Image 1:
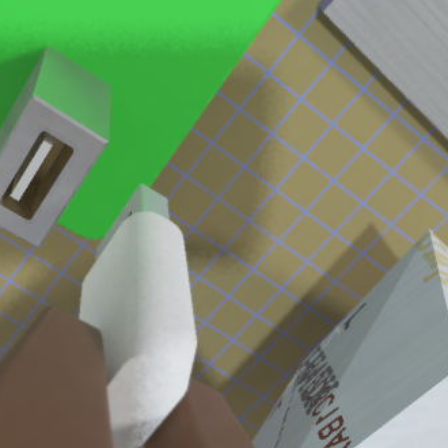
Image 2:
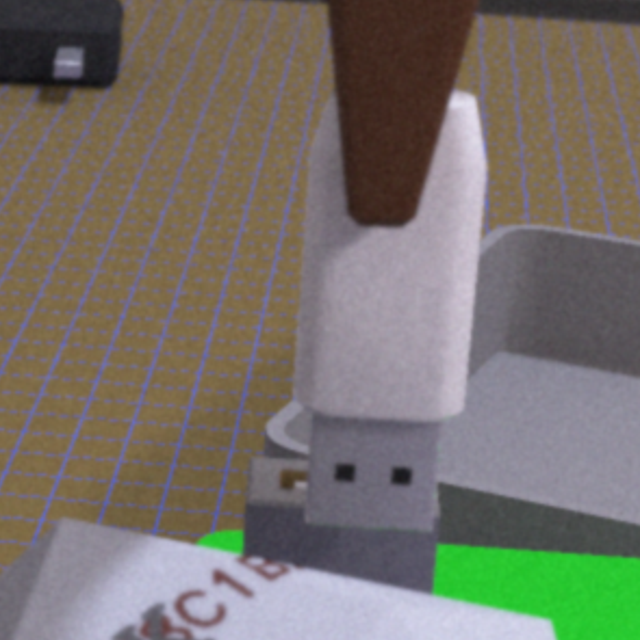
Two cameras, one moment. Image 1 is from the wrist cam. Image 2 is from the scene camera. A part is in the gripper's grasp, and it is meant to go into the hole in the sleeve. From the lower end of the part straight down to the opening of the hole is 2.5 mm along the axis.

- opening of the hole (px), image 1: [36, 176]
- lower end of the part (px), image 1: [131, 224]
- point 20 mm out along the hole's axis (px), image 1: [21, 241]
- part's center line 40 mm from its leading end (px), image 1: [133, 395]
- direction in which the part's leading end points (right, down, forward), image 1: [0.00, -0.58, 0.81]
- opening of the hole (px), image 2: [342, 483]
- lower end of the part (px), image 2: [367, 520]
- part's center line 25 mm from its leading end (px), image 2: [388, 272]
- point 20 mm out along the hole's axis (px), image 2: [357, 297]
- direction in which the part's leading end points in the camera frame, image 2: [-0.04, 0.94, 0.35]
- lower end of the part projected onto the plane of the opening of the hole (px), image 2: [365, 544]
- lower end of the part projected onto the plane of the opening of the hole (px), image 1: [131, 216]
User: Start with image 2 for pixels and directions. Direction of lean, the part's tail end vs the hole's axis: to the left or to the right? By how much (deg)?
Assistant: 0°
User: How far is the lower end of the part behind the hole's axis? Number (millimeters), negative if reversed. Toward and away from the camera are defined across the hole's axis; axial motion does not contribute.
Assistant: -14.2
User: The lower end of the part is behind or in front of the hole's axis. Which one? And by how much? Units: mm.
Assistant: in front, 14.2 mm
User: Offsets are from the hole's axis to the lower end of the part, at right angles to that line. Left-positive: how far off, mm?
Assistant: -2.8 mm
